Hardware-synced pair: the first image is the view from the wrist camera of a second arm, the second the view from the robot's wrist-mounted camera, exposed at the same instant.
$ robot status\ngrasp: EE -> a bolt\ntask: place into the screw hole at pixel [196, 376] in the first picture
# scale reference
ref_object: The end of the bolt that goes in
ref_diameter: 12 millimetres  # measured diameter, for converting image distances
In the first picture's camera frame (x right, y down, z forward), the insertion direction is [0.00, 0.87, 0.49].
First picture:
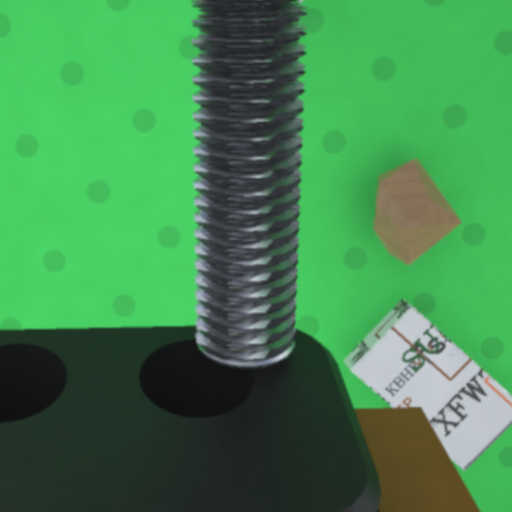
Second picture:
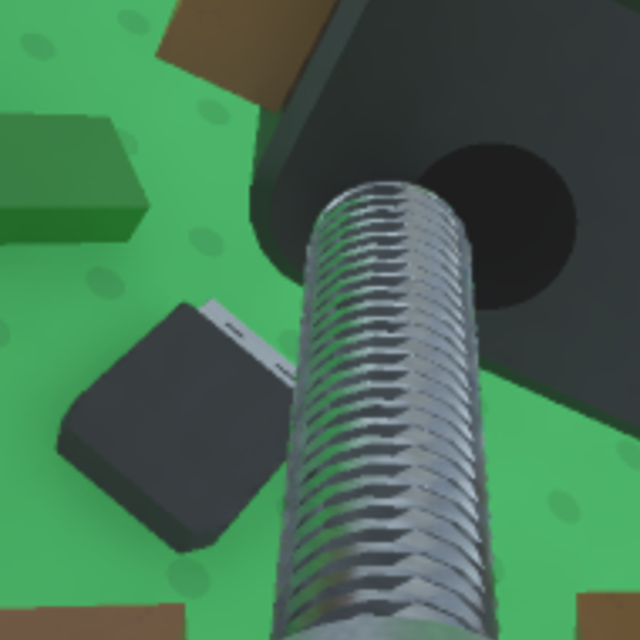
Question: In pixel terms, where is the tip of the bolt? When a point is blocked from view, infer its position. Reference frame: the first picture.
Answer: (245, 343)

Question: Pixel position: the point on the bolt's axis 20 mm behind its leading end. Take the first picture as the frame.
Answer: (247, 184)

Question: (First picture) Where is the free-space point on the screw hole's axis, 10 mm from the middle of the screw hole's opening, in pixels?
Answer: (198, 304)

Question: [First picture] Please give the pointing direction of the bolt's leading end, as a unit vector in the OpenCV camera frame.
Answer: [0.03, 0.93, 0.36]

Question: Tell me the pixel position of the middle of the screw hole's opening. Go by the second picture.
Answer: (489, 227)

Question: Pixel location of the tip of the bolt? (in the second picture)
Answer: (388, 248)

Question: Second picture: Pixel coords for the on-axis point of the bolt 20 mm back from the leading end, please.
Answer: (386, 395)

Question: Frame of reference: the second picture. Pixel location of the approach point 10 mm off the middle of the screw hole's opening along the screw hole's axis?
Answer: (502, 275)

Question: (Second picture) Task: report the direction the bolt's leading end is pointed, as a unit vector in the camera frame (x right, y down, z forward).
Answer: [-0.05, -0.39, 0.92]

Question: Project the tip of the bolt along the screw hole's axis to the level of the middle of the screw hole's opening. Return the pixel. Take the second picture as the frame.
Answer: (387, 244)

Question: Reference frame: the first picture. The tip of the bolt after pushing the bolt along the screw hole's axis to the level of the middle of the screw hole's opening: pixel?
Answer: (244, 349)

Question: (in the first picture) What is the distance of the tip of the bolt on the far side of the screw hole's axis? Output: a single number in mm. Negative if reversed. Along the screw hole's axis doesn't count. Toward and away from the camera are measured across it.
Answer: 5.3

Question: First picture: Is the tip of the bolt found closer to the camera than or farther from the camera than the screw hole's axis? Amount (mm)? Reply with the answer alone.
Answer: 5.3 mm farther

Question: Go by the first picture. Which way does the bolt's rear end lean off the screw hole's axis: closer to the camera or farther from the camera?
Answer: farther

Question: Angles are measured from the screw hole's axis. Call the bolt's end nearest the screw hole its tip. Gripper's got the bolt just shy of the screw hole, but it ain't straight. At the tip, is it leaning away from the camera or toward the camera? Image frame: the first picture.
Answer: Toward

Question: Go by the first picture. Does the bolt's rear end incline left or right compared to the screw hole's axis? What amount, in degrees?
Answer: 3 deg left

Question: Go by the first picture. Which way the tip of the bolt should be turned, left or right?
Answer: It should be turned to the left.
